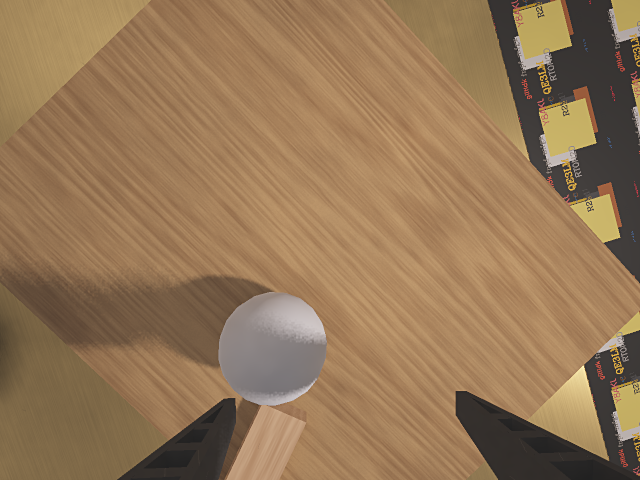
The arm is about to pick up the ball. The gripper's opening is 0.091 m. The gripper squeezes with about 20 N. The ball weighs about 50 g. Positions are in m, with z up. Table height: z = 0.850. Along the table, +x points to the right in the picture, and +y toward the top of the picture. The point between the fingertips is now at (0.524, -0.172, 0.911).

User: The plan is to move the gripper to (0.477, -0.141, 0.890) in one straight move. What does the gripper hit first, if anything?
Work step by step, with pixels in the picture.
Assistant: Path of the gripper's tip: (347, 406) to (241, 318)
Height above the table: 0.061 m to 0.040 m
Nothing is in the way.
Answer: Nothing

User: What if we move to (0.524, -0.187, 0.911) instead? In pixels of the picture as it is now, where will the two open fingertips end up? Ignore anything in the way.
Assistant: (236, 447) and (454, 439)

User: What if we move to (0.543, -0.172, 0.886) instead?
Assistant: (285, 379) and (467, 374)

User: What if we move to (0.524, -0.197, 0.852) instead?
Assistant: (258, 394) and (409, 389)

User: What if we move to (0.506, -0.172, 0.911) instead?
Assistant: (189, 411) and (411, 404)
